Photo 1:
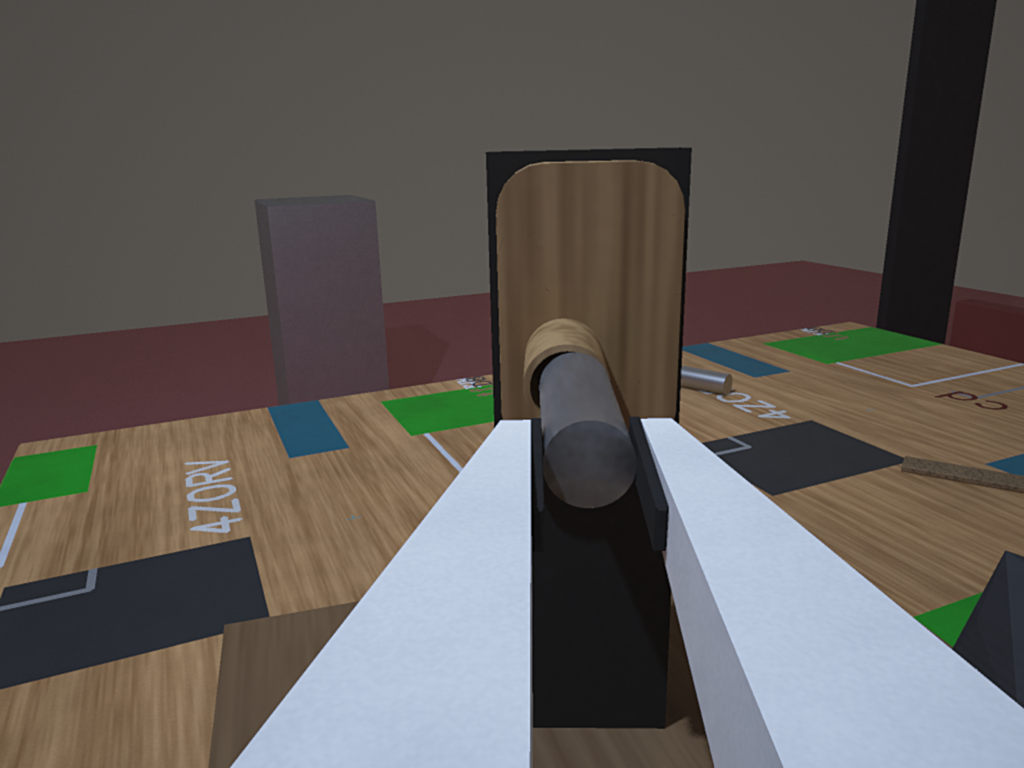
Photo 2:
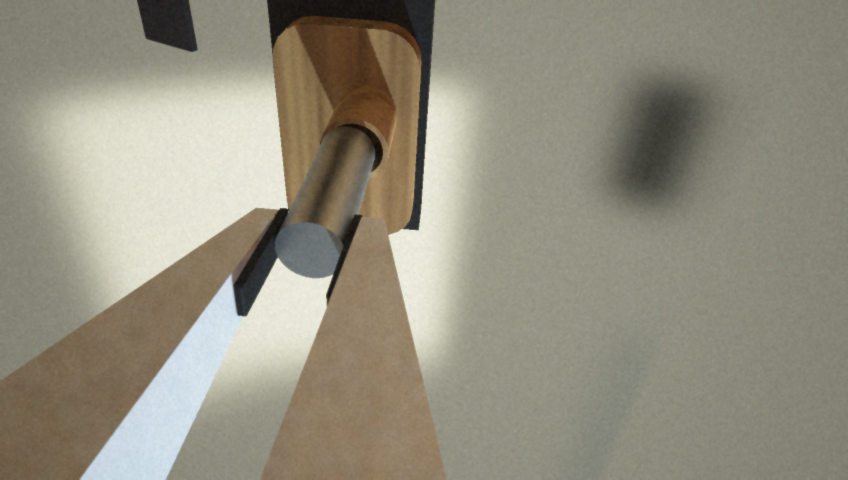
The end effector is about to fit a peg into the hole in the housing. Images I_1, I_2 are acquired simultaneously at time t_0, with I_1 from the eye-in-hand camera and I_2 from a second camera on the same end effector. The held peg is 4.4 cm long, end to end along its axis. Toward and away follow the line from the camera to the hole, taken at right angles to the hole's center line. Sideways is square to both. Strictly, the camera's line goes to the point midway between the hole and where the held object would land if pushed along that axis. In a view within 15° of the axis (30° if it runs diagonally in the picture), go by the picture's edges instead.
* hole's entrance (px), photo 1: (566, 386)
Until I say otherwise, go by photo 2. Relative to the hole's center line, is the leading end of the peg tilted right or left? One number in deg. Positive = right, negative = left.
0
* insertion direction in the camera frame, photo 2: [0.05, -0.58, 0.81]
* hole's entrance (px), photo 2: (354, 150)
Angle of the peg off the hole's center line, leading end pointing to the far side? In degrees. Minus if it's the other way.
-1
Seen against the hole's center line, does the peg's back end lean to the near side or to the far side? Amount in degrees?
far side, 1°
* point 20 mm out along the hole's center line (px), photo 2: (341, 187)
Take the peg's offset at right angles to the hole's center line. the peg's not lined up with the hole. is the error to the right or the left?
to the left
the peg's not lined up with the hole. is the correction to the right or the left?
to the right
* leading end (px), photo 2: (348, 151)
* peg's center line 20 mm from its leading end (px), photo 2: (333, 190)
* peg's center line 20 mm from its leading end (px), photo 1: (580, 416)
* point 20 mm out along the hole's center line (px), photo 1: (570, 419)
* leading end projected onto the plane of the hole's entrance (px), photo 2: (348, 151)
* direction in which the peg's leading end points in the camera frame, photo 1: [0.02, -0.28, 0.96]
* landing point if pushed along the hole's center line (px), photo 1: (574, 385)
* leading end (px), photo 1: (574, 386)
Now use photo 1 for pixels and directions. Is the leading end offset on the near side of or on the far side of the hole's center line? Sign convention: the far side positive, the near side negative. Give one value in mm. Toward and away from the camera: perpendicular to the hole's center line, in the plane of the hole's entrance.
0
